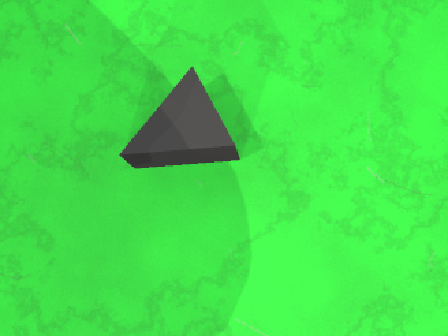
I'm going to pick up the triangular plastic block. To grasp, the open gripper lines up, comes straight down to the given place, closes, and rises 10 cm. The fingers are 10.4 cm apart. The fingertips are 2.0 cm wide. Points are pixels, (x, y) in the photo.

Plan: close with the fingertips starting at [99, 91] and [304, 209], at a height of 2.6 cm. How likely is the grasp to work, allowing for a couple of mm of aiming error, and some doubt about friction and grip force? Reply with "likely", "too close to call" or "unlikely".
likely
